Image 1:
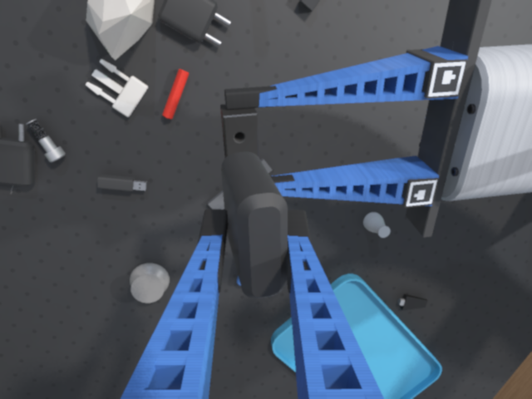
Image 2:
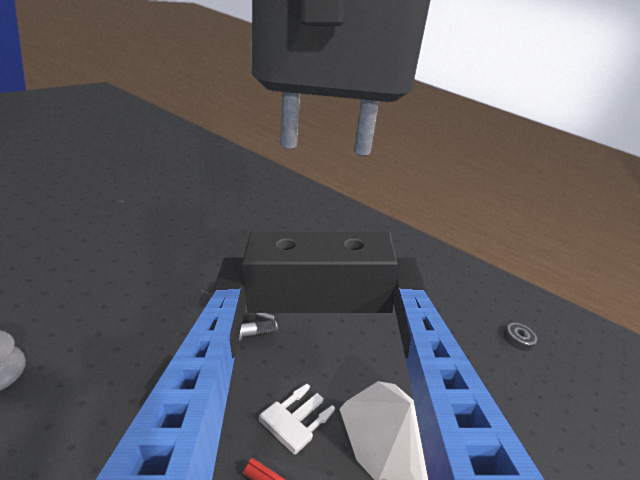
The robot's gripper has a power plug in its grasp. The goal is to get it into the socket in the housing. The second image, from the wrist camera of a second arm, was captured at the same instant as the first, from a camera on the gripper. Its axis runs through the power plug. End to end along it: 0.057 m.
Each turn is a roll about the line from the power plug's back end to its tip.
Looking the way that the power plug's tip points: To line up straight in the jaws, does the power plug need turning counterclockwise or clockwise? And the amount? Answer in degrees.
2.5° clockwise
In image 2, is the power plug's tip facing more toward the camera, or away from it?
away
